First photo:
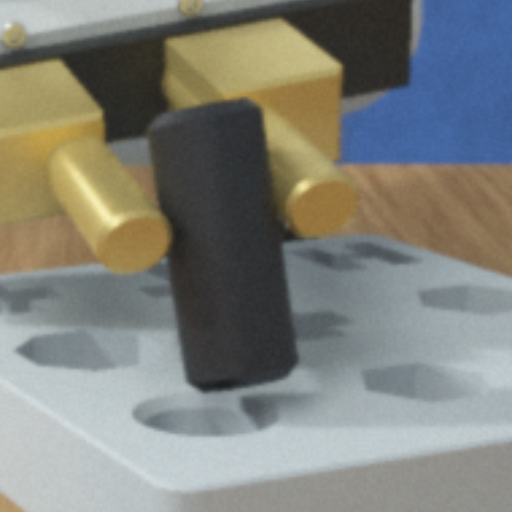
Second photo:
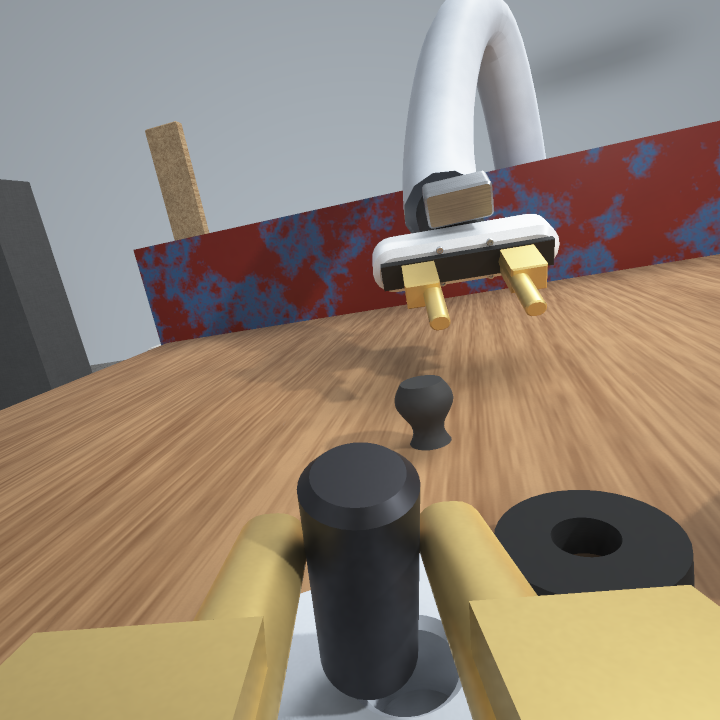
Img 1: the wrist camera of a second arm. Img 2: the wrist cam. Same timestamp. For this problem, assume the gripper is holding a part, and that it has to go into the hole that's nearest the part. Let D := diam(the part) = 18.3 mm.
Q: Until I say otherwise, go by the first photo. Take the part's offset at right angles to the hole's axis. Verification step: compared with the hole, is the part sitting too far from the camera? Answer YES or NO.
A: YES
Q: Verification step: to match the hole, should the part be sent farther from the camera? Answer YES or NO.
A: NO
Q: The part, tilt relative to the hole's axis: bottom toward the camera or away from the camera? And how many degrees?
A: Toward, 12°
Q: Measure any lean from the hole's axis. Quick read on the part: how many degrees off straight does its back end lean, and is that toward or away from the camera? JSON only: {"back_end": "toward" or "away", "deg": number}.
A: {"back_end": "away", "deg": 12}
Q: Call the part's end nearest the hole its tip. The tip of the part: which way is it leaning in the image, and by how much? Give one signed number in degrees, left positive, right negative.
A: -12°
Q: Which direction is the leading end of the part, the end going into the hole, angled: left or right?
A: right
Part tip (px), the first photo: [243, 384]
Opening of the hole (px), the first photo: [204, 414]
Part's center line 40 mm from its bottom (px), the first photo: [206, 132]
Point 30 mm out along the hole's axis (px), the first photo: [214, 227]
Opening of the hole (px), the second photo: [406, 660]
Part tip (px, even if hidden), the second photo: [369, 653]
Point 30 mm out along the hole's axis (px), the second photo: [378, 523]
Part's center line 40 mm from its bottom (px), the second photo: [359, 492]
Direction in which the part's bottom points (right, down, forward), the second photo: [0.05, 0.88, 0.46]
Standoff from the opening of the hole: 4 mm
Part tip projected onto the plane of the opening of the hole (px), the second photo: [373, 671]
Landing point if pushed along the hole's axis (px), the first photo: [242, 409]
